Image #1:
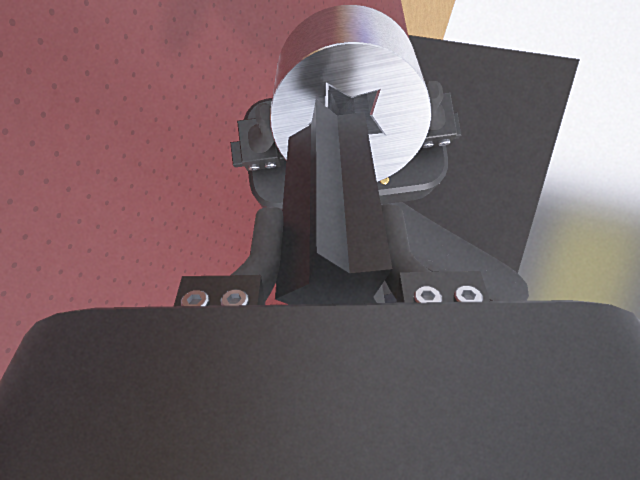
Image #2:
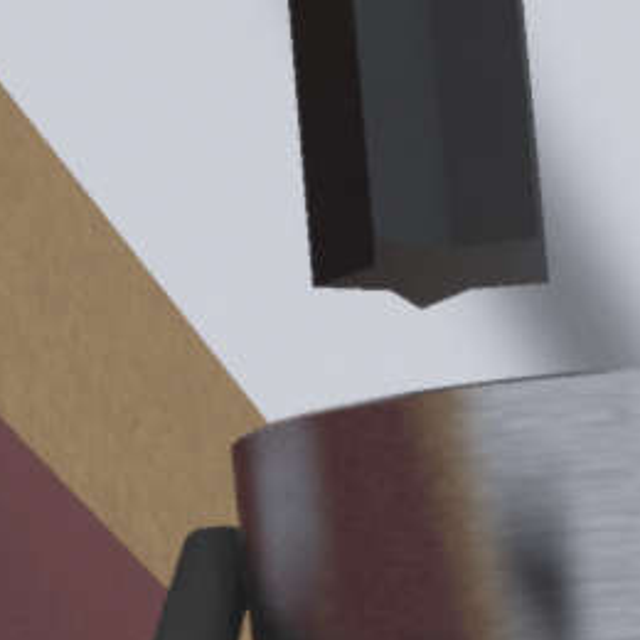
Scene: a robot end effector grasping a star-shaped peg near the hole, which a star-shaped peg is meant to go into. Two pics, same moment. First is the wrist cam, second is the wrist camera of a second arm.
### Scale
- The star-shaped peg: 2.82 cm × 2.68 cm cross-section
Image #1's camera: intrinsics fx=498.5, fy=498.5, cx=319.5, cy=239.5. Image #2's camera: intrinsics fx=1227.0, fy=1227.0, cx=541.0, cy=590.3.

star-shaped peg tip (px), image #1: [330, 136]
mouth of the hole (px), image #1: [347, 119]
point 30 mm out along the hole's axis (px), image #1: [351, 163]
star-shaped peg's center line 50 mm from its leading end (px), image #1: [334, 221]
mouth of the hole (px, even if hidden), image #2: [515, 424]
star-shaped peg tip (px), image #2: [439, 273]
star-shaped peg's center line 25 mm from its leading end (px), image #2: [420, 58]
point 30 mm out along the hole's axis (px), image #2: [486, 153]
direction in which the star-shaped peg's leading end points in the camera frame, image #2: [0.09, 0.99, -0.04]
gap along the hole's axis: 19 mm
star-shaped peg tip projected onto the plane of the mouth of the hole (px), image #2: [457, 436]
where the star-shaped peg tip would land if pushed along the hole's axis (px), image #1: [329, 110]
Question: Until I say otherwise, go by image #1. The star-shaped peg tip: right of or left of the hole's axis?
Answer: left
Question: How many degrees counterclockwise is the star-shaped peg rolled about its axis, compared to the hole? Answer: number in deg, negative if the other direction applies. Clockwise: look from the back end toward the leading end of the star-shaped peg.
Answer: -10
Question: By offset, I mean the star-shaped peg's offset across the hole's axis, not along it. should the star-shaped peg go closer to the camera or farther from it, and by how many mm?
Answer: farther from the camera, 4 mm
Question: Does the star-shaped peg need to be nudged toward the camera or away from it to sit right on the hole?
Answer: Away from it
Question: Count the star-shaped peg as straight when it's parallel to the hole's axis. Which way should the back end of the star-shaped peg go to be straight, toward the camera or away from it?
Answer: Away from the camera, by 3°.
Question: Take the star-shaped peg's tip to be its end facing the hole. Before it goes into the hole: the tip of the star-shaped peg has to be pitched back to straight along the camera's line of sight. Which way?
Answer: Toward the lens
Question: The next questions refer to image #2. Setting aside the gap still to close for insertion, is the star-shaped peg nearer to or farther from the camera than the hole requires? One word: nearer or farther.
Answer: farther
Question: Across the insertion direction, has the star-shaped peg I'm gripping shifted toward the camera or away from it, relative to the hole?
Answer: It has shifted away from the camera.
